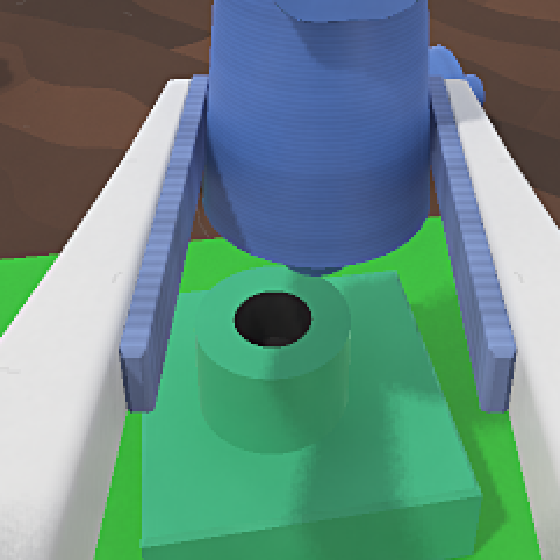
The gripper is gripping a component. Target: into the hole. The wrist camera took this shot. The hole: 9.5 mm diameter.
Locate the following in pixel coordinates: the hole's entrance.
(273, 318)

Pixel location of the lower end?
(315, 251)

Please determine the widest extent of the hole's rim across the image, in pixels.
78

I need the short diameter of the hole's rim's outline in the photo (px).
56

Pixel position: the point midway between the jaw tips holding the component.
(317, 98)

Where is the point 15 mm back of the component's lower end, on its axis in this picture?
(317, 134)

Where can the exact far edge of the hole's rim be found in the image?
(274, 291)

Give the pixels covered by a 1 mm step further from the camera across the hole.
5.9

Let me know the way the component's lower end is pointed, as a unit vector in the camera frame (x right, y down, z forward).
[-0.02, 0.89, 0.46]

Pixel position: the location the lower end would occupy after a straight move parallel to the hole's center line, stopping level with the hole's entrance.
(313, 351)

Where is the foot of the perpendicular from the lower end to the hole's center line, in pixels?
(272, 220)

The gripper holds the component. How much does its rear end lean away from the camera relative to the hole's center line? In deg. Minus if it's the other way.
0

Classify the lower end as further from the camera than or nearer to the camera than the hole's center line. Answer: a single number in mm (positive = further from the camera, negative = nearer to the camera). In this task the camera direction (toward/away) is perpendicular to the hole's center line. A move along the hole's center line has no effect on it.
-5.4

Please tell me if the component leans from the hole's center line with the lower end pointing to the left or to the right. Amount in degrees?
0°
